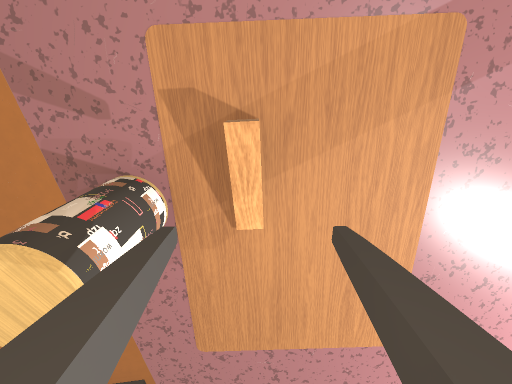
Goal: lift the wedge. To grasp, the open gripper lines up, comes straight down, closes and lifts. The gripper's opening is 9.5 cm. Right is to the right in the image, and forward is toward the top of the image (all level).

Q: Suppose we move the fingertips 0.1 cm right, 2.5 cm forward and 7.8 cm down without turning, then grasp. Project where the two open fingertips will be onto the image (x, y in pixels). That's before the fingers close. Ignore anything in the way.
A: (202, 163) and (309, 163)

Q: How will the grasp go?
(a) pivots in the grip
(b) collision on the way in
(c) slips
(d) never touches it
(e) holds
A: e
